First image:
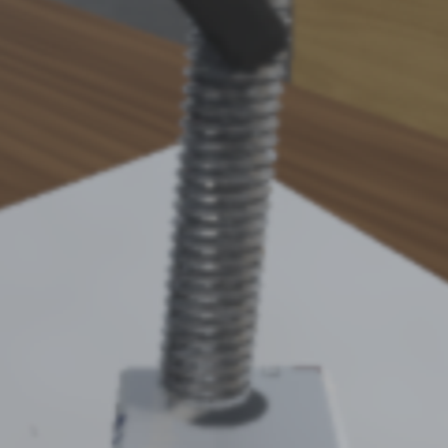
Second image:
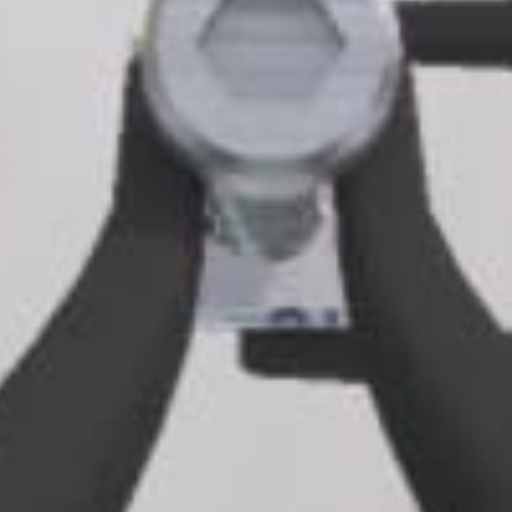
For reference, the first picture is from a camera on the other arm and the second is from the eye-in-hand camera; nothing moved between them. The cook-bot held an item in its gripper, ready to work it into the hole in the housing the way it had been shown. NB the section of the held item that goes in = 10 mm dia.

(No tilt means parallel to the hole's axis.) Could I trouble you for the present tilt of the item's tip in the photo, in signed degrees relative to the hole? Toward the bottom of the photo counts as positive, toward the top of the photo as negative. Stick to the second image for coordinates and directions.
+5°
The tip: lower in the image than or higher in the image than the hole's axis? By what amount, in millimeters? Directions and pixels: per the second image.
2 mm lower
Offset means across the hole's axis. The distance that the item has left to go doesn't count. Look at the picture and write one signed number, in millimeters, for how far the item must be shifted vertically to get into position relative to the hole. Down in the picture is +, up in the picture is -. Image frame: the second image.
-2 mm
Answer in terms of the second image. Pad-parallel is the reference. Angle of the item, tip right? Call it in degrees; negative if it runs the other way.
0
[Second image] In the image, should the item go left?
Yes
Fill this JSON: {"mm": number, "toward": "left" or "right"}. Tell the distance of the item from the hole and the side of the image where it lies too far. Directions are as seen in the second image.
{"mm": 1, "toward": "right"}
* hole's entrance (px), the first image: (217, 404)
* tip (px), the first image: (203, 390)
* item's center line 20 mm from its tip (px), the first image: (221, 210)
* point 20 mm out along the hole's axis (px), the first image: (219, 227)
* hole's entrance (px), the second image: (253, 186)
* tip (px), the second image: (266, 204)
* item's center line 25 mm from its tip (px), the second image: (267, 148)
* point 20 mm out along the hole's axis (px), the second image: (253, 165)
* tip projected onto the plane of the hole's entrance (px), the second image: (266, 206)
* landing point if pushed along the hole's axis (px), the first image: (202, 409)
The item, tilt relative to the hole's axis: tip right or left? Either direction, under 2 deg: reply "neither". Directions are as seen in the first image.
left
